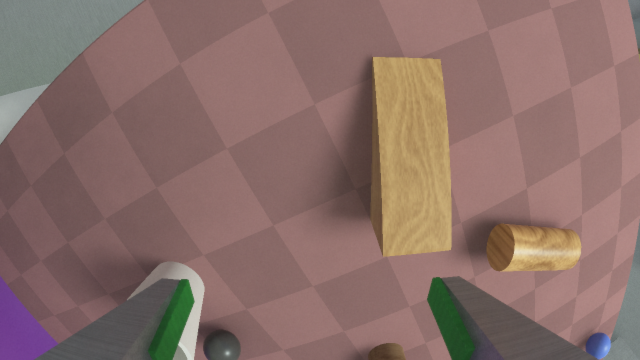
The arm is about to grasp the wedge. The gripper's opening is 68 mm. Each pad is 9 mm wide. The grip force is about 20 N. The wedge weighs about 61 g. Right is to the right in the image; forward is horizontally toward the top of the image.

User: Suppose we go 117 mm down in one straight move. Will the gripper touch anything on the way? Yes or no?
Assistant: Yes
